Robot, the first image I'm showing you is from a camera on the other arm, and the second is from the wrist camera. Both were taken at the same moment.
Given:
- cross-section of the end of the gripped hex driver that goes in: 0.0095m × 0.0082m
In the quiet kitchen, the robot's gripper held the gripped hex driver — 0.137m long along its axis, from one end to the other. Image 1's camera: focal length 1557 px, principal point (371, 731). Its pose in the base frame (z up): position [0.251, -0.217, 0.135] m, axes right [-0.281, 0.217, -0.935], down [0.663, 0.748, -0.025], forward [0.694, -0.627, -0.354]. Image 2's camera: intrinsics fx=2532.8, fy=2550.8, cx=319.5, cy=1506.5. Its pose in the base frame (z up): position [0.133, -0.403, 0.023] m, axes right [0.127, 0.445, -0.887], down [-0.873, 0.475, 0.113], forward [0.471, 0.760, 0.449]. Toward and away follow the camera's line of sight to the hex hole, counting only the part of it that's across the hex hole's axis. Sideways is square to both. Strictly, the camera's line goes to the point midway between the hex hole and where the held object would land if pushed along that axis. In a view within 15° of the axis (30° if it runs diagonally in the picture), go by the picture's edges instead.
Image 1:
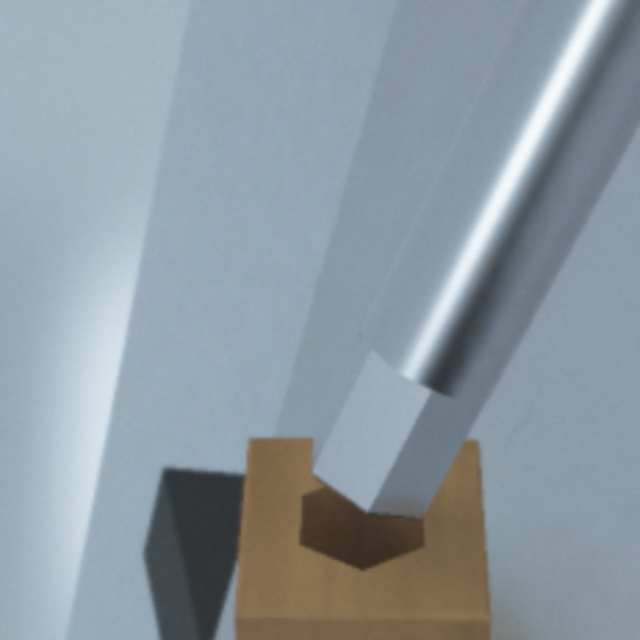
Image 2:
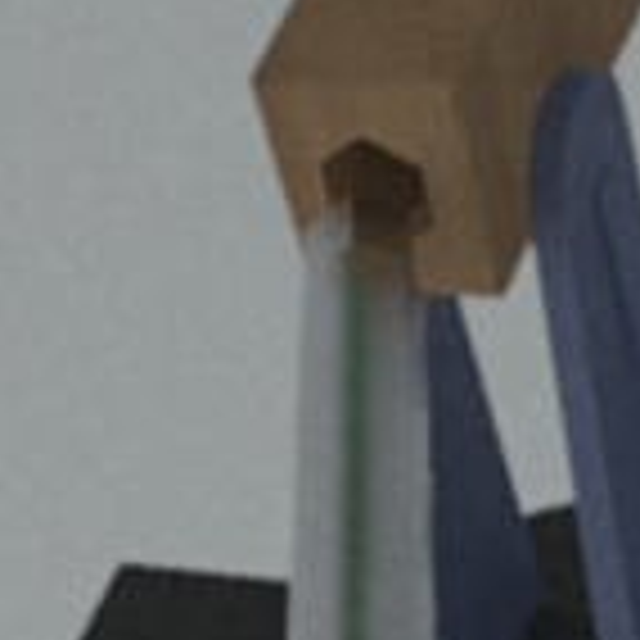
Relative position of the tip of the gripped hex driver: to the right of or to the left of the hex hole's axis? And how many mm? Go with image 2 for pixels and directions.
right, 0.9 mm

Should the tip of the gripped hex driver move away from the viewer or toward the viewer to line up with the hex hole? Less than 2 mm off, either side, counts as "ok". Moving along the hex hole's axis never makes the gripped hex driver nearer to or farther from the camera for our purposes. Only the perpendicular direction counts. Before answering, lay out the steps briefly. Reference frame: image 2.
Image 2: leading end at (361, 250), hex hole at (377, 194)
Image 1: leading end at (363, 486), hex hole at (363, 520)
Let g be the gap along the axis, d the offset away from image 2's camera, and s the offset to the right in image 2
s ≈ 0.9 mm
In image 2 it looks 4.0 mm out along the axis: 0.72 g + 0.7 d = 4.0
In image 1 it looks 2.3 mm out along the axis: 0.74 g - 0.54 d - 0.4 s = 2.3
Solving: g = 4.4 mm, d = 1.2 mm
Final answer: ok

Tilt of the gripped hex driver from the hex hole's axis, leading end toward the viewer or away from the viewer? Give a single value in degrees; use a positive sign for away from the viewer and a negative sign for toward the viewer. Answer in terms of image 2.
26
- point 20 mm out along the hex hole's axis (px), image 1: (365, 277)
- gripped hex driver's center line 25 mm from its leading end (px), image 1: (539, 146)
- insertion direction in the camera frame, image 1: [-0.01, 0.64, 0.77]
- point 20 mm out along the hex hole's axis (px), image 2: (282, 379)
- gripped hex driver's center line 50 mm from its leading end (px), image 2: (361, 590)
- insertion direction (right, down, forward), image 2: [0.37, -0.87, 0.33]
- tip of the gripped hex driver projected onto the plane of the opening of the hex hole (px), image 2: (381, 210)
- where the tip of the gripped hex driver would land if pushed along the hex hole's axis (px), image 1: (363, 534)
